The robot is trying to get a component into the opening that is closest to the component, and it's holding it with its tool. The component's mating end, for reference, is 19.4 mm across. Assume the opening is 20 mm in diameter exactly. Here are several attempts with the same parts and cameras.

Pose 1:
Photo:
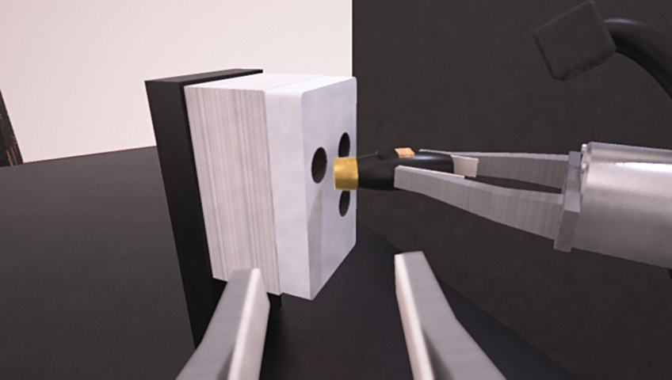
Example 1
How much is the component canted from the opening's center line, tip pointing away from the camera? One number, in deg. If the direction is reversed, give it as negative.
-25.4
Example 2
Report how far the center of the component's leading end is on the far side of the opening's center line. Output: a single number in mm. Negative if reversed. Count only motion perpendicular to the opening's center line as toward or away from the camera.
0.4
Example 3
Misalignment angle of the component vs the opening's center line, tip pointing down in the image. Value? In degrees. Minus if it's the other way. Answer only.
10.2
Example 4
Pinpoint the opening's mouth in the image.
(319, 165)
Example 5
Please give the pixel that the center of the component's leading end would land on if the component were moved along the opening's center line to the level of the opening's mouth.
(318, 172)

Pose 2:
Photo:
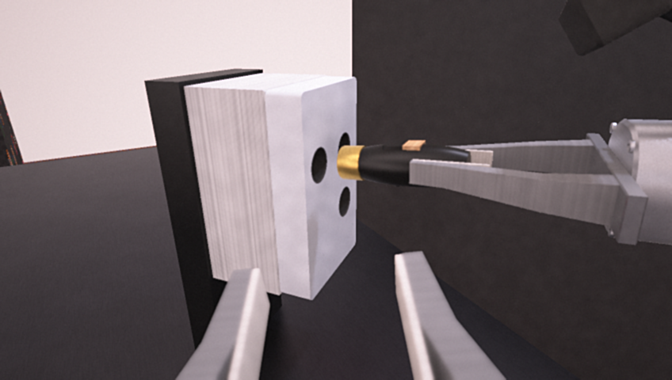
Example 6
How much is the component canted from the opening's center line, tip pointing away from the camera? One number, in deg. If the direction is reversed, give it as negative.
3.9
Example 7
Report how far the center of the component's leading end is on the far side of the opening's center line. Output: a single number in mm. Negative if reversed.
-1.3
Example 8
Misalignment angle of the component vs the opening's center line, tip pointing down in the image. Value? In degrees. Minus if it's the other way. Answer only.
3.9
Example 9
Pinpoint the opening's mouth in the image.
(319, 165)
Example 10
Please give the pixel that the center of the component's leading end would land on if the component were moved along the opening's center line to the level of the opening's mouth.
(319, 159)

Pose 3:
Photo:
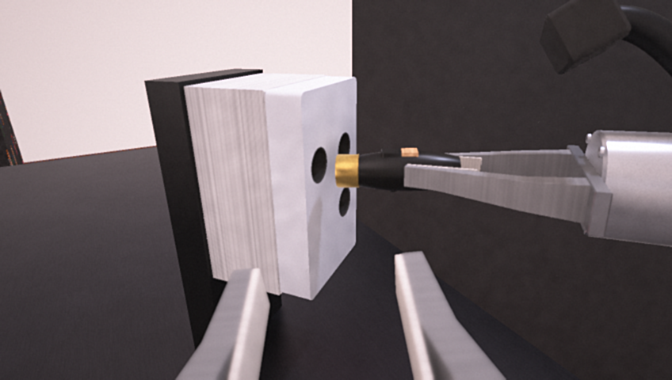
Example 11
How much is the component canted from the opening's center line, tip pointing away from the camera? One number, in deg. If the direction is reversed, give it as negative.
-15.0
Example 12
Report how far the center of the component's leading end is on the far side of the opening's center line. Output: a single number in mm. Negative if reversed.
0.8
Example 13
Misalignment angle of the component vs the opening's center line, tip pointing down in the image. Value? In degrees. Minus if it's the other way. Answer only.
7.0
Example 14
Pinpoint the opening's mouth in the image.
(319, 165)
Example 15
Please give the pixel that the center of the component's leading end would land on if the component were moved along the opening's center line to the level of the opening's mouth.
(319, 168)

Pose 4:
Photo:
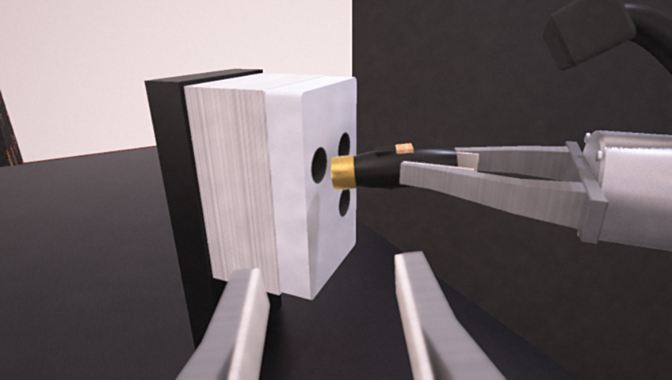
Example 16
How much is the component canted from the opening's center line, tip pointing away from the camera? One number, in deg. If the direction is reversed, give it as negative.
-15.6
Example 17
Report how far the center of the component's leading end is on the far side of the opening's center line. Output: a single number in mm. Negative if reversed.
-2.5
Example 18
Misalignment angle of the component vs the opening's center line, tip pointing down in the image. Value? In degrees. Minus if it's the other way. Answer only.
12.4
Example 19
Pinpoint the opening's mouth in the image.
(319, 165)
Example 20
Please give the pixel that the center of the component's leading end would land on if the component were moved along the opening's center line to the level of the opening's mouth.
(316, 171)

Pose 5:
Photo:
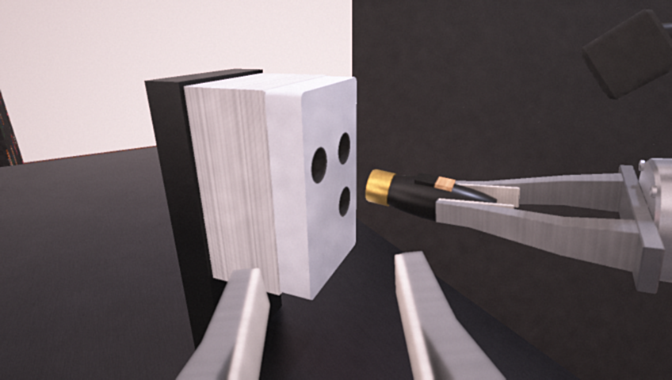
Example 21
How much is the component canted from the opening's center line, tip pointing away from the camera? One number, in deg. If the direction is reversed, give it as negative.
-1.4
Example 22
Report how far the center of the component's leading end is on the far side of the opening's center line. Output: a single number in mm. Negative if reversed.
10.1
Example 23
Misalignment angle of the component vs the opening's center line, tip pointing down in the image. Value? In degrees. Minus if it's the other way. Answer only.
-5.4
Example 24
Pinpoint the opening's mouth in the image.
(319, 165)
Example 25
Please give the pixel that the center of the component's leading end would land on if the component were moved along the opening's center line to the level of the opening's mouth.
(324, 178)

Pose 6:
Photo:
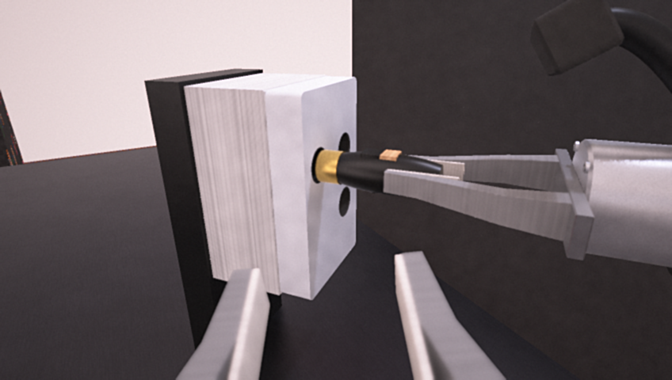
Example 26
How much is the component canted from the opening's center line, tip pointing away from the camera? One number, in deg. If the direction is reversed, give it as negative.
0.0
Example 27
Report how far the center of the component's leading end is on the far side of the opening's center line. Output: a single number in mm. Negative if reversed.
0.0
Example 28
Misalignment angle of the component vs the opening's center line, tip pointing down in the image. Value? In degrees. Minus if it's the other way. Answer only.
0.0
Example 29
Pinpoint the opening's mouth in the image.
(319, 165)
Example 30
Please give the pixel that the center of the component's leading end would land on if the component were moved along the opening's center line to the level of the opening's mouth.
(319, 165)

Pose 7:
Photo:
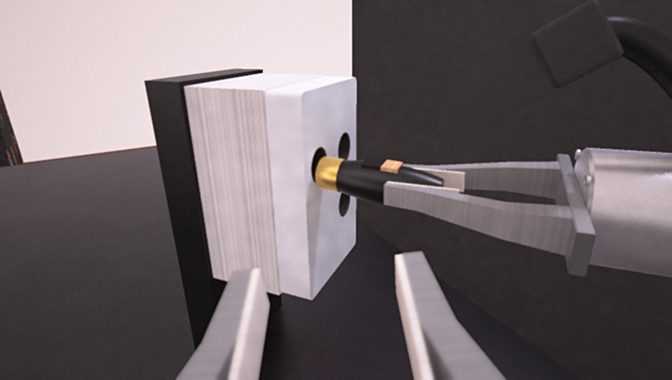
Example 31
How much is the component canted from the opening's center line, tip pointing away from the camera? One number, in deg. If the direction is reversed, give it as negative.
-1.1
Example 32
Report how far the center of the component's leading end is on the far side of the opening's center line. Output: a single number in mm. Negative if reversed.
-1.6
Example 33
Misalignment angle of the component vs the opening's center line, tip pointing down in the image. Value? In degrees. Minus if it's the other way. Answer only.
-2.8
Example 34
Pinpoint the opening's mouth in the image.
(319, 165)
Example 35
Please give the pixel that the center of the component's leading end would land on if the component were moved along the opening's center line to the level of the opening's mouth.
(317, 171)
